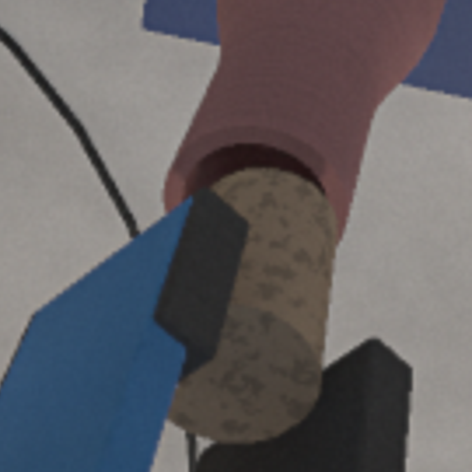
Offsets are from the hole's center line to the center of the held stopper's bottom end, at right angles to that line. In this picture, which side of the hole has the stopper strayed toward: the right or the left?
It has strayed toward the right.
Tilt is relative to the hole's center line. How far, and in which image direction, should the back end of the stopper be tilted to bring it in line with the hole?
3° to the left
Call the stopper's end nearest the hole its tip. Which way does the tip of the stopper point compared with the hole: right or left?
Left
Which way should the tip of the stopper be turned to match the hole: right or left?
Right
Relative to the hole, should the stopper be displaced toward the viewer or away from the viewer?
Away from the viewer
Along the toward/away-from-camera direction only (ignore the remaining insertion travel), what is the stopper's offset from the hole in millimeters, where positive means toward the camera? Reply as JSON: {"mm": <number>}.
{"mm": 2.6}
